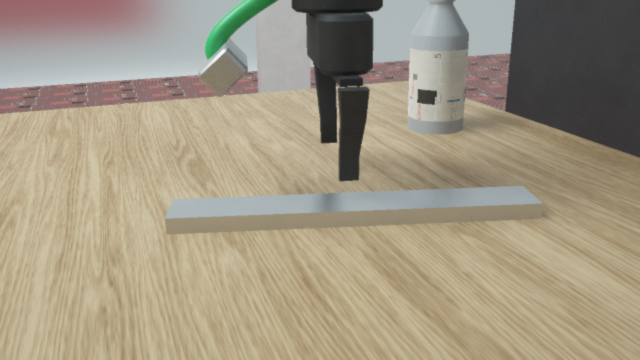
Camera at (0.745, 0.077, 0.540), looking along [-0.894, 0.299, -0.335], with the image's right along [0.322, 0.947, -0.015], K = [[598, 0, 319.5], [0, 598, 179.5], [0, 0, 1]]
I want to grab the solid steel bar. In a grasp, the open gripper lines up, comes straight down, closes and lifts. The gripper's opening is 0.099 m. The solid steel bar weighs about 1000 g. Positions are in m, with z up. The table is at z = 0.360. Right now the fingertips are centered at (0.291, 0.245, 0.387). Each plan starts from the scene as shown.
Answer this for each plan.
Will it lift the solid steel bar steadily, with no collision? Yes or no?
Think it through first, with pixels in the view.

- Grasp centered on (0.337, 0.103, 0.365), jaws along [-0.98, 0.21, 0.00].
Open fingertips: (181, 203) and (165, 259)
Their height above the table: 0.005 m
Way in: clear.
The fingers overlap it by 0.008 m from their tips.
Width at the pads: 0.038 m
Once gripped, the pads press on it head-on.
Weight: about 1000 g
Center of mass: (354, 208), 0.135 m horizontally from the middle of where it's gripped
That's more twist than the pads can resist.
Answer: No

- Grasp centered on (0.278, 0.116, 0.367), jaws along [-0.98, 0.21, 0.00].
Open fingertips: (188, 175) and (176, 218)
Their height above the table: 0.007 m
Way in: a finger hits the solid steel bar at (165, 216).
Answer: No

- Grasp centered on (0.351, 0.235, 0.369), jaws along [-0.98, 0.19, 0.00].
Open fingertips: (341, 183) and (365, 232)
Their height above the table: 0.009 m
Way in: clear.
The fingers overlap it by 0.004 m from their tips.
Width at the pads: 0.039 m
Once gripped, the pads press on it head-on.
Weight: about 1000 g
Center of mass: (354, 208), 0.001 m horizontally from the middle of where it's gripped
The pads can hold that.
Answer: Yes
